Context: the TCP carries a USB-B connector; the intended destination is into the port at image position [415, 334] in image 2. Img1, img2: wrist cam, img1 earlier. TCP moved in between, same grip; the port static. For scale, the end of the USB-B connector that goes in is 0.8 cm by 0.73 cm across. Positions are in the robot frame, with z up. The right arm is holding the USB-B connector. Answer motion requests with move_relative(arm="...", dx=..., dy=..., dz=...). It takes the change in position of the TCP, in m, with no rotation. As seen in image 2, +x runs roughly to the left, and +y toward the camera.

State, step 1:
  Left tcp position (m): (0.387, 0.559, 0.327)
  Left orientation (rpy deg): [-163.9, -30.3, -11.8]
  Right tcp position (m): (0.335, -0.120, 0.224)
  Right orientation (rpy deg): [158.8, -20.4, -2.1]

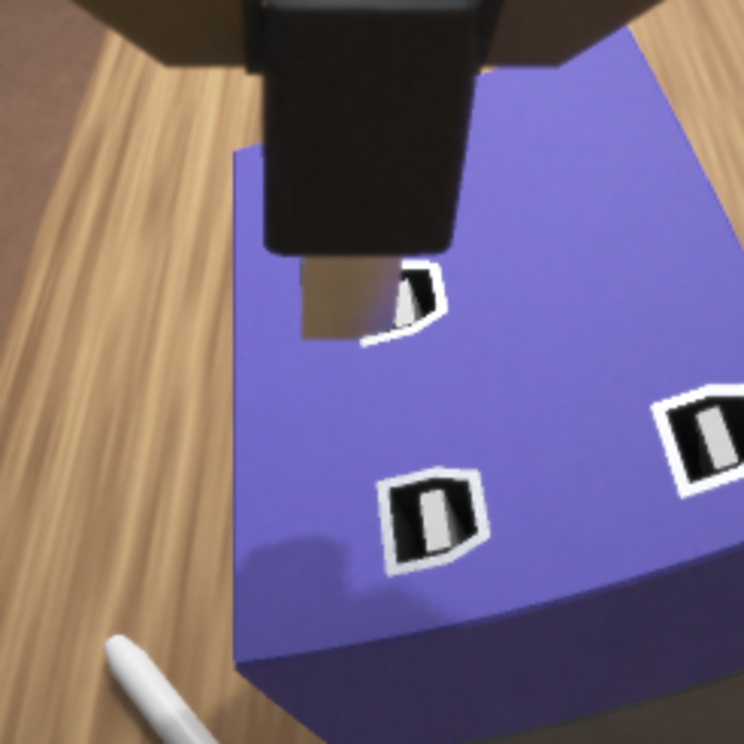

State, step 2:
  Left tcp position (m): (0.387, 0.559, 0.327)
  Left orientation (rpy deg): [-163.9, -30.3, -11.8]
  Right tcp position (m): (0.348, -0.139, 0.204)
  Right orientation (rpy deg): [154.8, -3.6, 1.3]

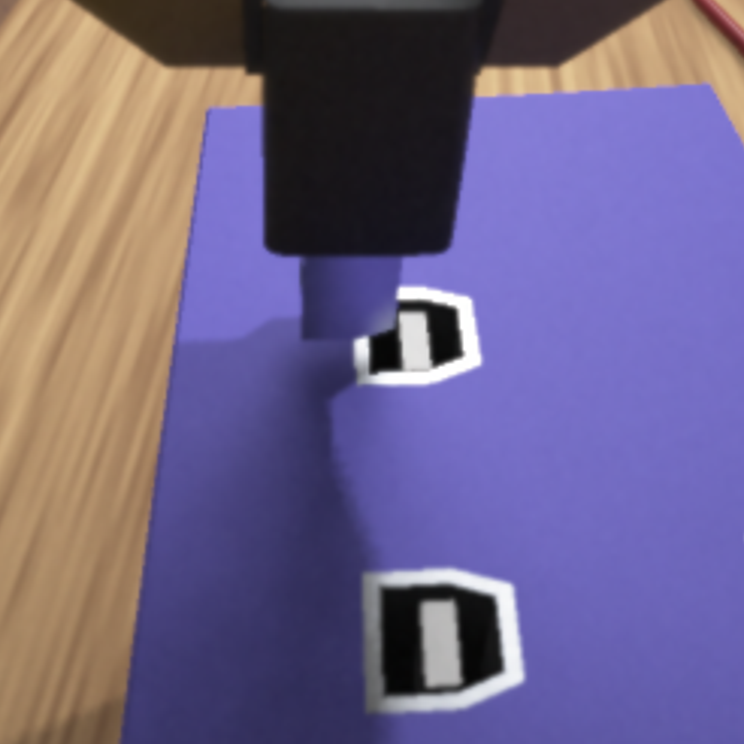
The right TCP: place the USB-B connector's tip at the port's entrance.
move_relative(arm="right", dx=-0.006, dy=0.000, dz=-0.004)

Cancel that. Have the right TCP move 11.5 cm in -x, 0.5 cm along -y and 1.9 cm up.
move_relative(arm="right", dx=-0.115, dy=-0.005, dz=0.019)

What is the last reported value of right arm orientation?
[154.8, -3.6, 1.3]
